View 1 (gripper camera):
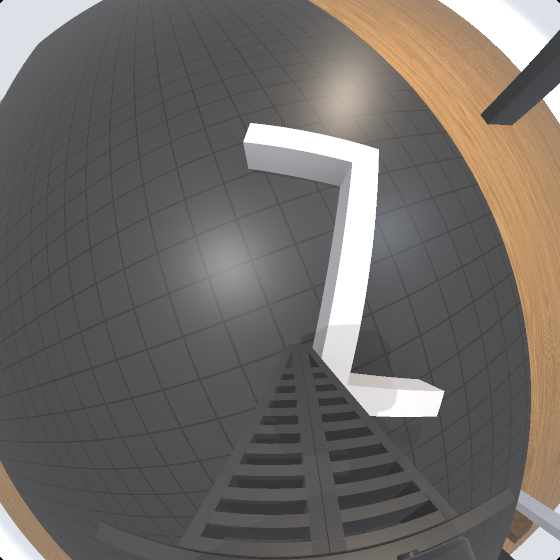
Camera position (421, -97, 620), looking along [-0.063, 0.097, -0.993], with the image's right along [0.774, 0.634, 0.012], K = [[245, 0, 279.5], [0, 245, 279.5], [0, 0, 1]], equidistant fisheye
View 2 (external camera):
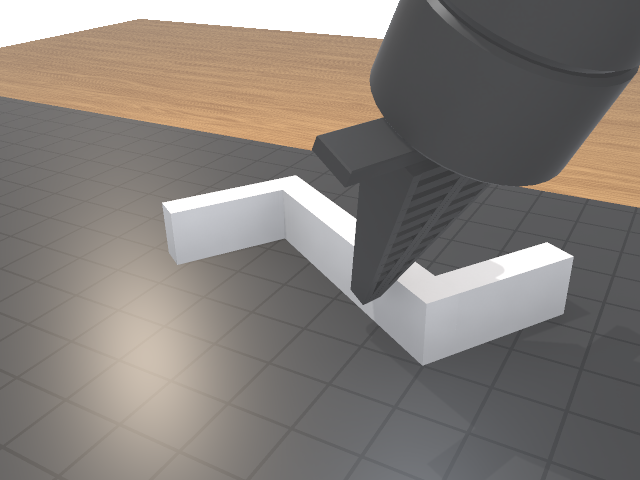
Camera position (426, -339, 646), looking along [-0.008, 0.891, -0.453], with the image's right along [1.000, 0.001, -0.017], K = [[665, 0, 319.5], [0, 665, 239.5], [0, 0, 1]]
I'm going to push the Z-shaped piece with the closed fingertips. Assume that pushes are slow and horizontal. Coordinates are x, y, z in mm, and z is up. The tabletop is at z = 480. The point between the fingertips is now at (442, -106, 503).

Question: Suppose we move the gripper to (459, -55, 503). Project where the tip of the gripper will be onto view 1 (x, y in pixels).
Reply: (385, 291)

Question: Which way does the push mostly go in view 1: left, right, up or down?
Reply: right

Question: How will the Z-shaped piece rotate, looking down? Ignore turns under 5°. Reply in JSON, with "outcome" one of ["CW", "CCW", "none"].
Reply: {"outcome": "CCW"}
